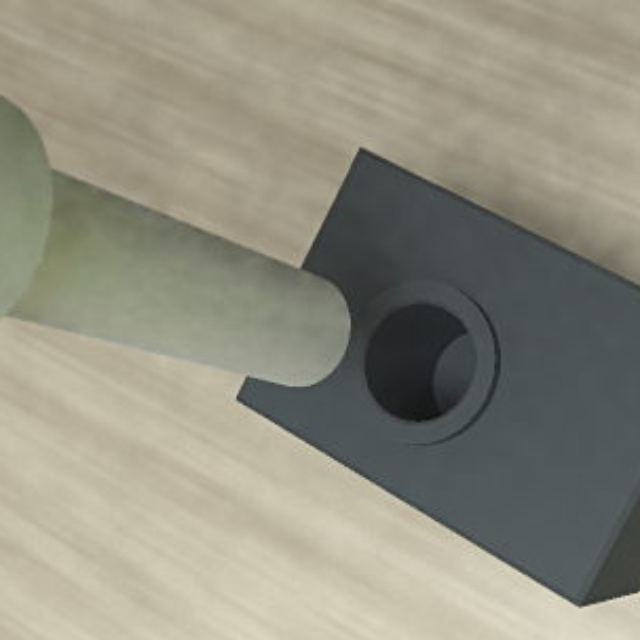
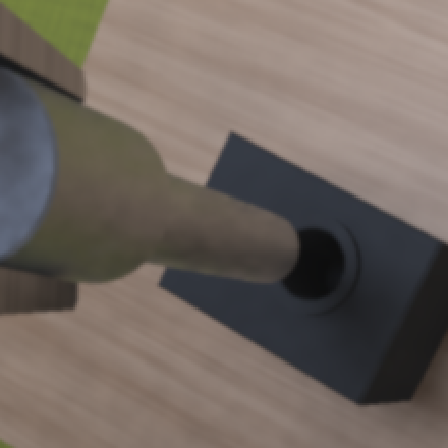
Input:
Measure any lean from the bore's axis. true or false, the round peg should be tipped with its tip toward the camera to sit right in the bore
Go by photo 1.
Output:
false
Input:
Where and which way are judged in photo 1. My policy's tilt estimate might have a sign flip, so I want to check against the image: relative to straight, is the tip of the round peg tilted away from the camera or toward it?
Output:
The tip is tilted toward the camera.
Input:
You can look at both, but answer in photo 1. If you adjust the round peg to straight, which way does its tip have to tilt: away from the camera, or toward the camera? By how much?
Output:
Away from the camera, 5.3 degrees
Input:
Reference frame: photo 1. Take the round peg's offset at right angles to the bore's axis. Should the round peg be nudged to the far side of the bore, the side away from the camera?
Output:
No
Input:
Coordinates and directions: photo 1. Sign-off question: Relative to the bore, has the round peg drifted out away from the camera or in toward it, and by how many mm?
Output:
Out away from the camera, 4.9 mm
